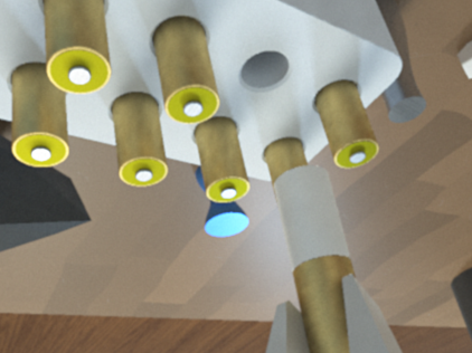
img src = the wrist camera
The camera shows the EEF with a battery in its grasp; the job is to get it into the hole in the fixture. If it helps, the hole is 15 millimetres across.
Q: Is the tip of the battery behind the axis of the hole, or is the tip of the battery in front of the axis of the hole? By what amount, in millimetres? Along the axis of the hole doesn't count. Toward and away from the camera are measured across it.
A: 6.0 mm in front

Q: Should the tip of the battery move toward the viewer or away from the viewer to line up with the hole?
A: Away

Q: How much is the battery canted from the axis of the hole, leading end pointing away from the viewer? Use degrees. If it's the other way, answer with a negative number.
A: -2.9

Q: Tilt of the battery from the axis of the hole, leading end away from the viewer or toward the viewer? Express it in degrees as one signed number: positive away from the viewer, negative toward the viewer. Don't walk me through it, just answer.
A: -2.9

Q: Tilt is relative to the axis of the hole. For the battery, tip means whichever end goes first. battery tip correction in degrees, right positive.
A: -2.3

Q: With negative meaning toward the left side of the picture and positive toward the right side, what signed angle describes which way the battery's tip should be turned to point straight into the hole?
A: -2.3°
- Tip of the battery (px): (300, 180)
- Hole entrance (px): (265, 72)
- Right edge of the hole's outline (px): (289, 64)
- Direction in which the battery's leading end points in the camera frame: [-0.15, -0.90, 0.40]
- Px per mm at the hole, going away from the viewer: 2.4
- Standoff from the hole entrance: 44.4 mm
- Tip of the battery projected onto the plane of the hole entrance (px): (265, 57)
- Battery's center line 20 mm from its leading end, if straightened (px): (320, 247)
